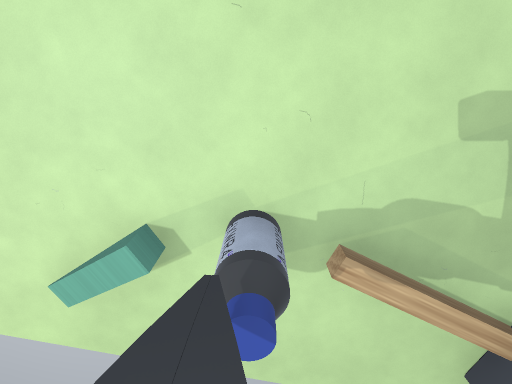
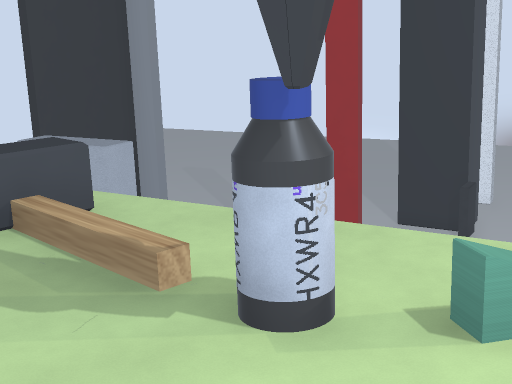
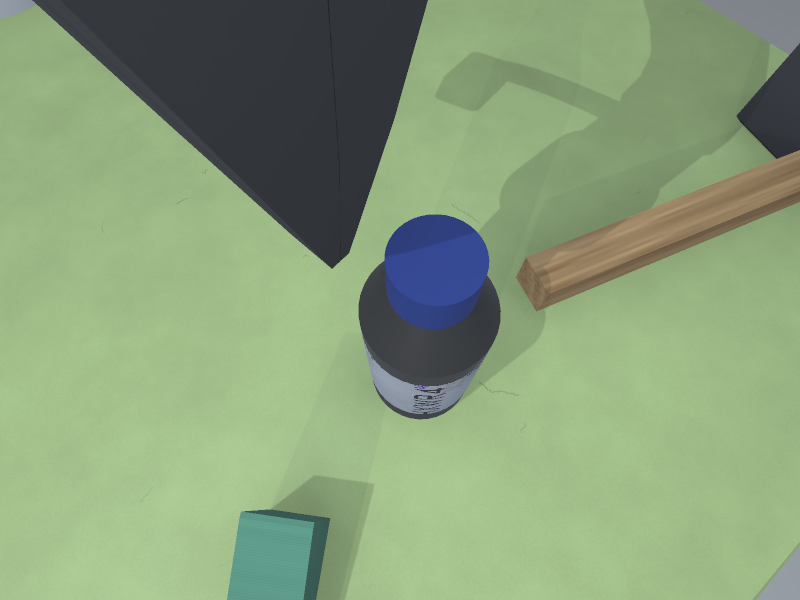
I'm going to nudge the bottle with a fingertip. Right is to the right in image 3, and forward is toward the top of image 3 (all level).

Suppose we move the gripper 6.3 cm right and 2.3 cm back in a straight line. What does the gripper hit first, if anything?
The bottle
